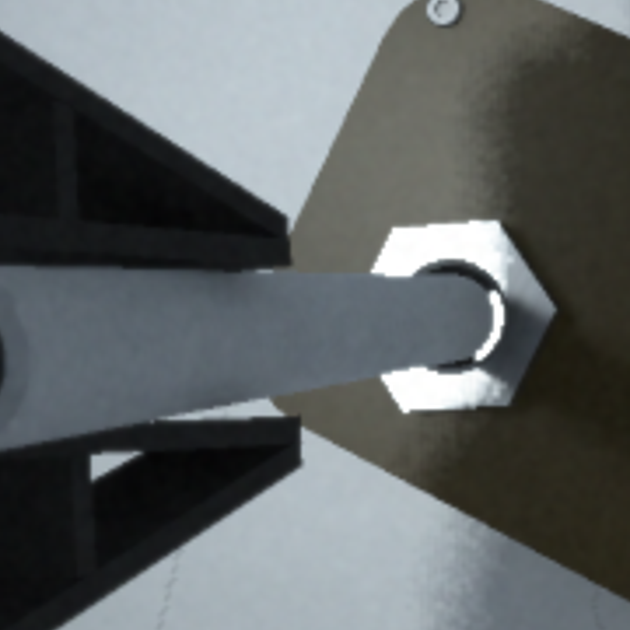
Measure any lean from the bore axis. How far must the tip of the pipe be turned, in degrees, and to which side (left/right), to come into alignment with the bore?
3 degrees, right
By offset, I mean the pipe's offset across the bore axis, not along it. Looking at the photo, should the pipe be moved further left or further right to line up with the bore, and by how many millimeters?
Further left, 2.3 mm
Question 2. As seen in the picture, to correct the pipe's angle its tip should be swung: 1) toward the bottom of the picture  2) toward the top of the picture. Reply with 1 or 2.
1
